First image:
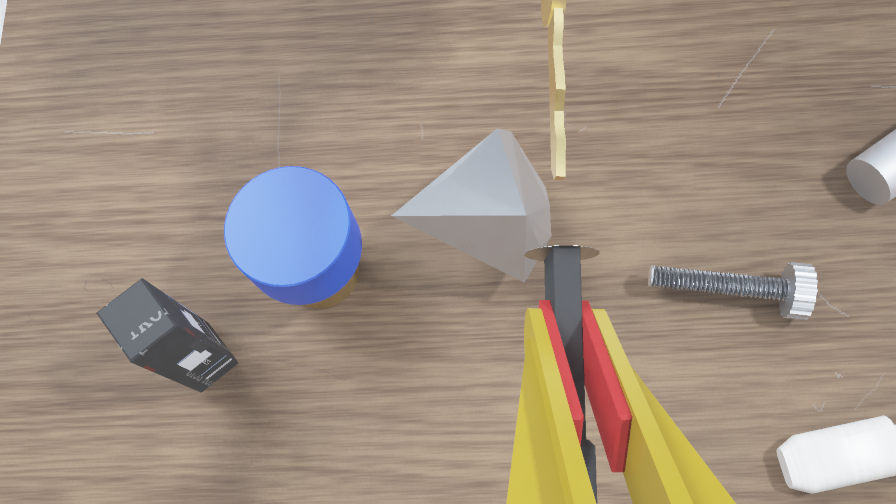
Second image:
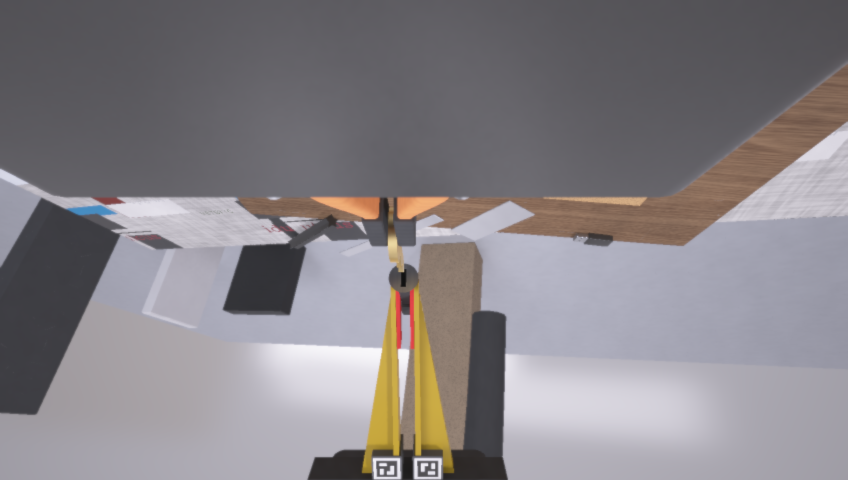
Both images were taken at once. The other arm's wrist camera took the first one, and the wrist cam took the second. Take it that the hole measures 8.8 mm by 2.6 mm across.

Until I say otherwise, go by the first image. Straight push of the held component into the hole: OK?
Yes. It's lined up and straight, so push it straight in.
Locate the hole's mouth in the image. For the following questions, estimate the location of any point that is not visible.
(561, 254)
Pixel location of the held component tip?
(559, 178)
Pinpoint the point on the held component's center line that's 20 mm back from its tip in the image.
(556, 80)
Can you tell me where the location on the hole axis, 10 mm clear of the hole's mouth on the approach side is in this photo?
(560, 202)
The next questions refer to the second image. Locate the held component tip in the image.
(401, 269)
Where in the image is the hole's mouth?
(403, 277)
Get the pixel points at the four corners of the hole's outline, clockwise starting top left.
(401, 268), (406, 268), (406, 287), (400, 287)
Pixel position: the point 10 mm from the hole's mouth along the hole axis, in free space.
(402, 272)
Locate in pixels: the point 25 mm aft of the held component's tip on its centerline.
(398, 250)
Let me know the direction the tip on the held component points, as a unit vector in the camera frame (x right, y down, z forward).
[0.00, 0.33, 0.94]
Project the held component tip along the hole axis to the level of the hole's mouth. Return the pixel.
(403, 277)
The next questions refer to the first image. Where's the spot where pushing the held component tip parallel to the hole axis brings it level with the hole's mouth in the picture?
(561, 254)
